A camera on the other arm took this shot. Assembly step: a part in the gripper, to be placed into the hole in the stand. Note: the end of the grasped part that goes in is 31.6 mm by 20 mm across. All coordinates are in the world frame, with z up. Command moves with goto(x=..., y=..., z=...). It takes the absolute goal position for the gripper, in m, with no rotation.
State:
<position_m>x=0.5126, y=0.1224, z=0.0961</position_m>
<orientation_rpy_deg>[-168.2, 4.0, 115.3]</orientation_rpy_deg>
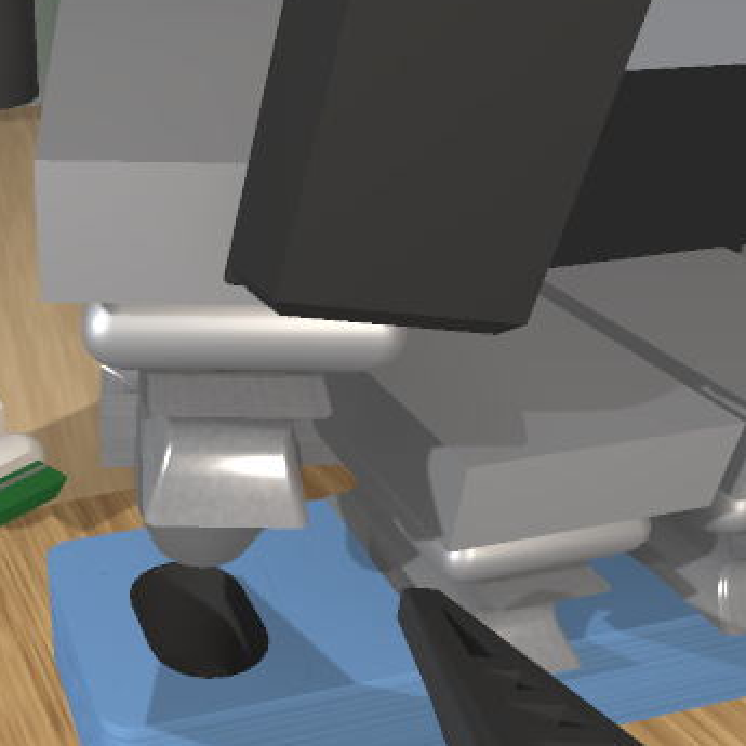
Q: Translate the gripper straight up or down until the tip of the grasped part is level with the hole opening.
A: goto(x=0.5126, y=0.1224, z=0.0730)

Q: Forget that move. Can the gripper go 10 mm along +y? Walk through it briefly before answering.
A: Now at x=0.5126, y=0.1224, z=0.0961
Move by x=0.0000, y=0.0100, z=0.0000
x: 0.5126 + 0.0000 = 0.5126
y: 0.1224 + 0.0100 = 0.1324
z: 0.0961 + 0.0000 = 0.0961
Answer: goto(x=0.5126, y=0.1324, z=0.0961)
